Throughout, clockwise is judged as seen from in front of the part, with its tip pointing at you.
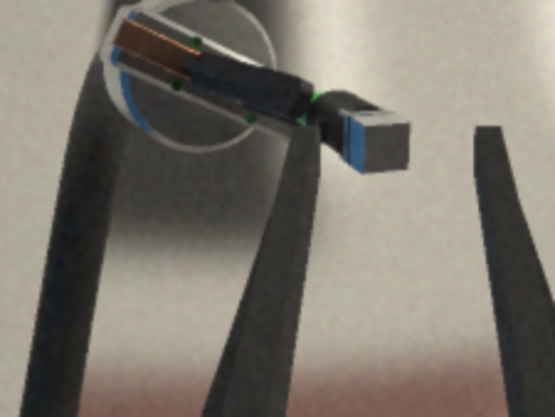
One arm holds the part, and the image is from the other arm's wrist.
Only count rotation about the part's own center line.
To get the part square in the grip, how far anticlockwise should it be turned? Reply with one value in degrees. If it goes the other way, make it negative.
-28
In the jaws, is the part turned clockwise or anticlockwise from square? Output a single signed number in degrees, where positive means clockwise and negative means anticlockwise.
-28
